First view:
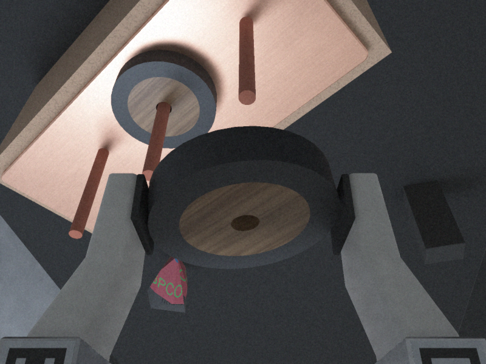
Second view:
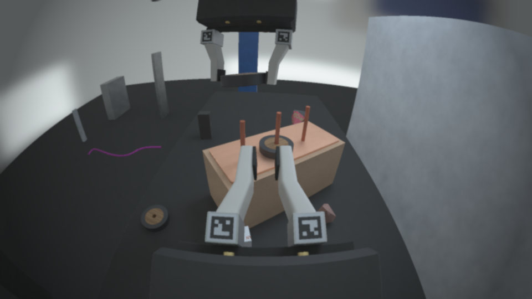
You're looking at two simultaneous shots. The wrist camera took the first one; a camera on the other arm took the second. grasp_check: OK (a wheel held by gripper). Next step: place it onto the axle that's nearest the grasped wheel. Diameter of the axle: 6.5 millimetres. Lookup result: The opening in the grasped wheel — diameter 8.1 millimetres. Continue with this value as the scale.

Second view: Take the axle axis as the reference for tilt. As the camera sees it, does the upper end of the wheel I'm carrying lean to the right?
No
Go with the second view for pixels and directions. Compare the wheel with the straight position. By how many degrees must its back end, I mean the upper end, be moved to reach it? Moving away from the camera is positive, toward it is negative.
-9°
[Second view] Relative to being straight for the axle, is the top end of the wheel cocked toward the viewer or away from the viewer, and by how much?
Away from the viewer, 9°
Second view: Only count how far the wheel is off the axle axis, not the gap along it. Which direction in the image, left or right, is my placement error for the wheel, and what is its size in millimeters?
Right, 2.2 mm
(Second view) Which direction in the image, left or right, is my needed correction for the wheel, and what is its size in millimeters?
Left, 2.2 mm
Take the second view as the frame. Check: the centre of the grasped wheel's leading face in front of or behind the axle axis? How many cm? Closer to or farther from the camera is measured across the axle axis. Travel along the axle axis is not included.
in front, 0.06 cm
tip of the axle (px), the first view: (247, 97)
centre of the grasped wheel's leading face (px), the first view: (240, 188)
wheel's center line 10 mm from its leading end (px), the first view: (244, 216)
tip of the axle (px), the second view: (242, 121)
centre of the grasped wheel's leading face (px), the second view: (243, 84)
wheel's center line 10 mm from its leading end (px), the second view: (243, 75)
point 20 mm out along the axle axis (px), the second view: (242, 106)
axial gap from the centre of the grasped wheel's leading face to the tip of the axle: 4.83 cm
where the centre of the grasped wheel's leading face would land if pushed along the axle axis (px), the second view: (244, 121)
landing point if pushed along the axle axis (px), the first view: (241, 97)
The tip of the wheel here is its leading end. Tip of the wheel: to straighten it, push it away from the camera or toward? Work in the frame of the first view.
Away
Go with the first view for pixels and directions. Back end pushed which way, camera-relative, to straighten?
Toward the camera.
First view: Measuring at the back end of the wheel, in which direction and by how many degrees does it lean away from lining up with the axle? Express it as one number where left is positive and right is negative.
-6°
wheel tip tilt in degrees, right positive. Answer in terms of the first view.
-6
